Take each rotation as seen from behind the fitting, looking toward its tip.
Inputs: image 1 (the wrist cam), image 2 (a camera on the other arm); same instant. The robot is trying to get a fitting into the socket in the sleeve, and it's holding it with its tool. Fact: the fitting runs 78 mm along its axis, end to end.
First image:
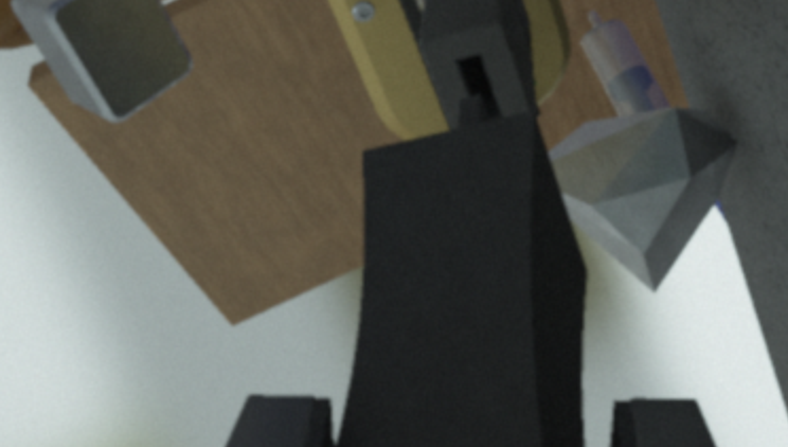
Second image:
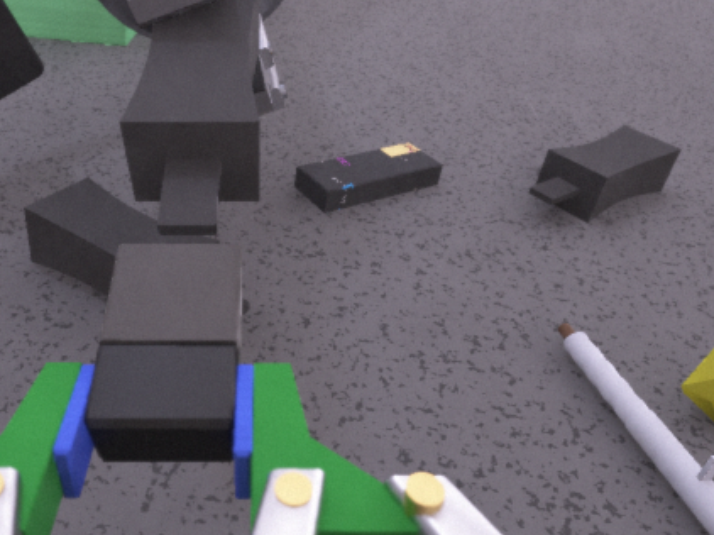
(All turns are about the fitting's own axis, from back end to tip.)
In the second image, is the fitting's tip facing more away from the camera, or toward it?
Toward
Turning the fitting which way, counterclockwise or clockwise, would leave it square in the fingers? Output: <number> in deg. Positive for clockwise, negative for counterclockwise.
17.3
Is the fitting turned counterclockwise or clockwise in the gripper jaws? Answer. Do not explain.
Counterclockwise
